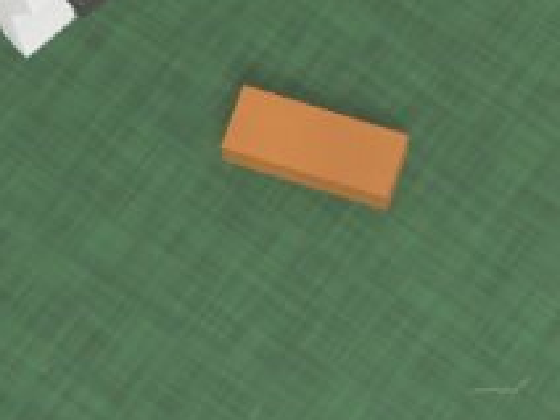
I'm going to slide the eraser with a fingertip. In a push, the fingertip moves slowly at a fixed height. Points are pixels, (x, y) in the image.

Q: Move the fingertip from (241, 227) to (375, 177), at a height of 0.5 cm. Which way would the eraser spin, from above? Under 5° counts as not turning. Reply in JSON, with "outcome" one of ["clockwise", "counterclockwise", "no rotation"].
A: {"outcome": "counterclockwise"}
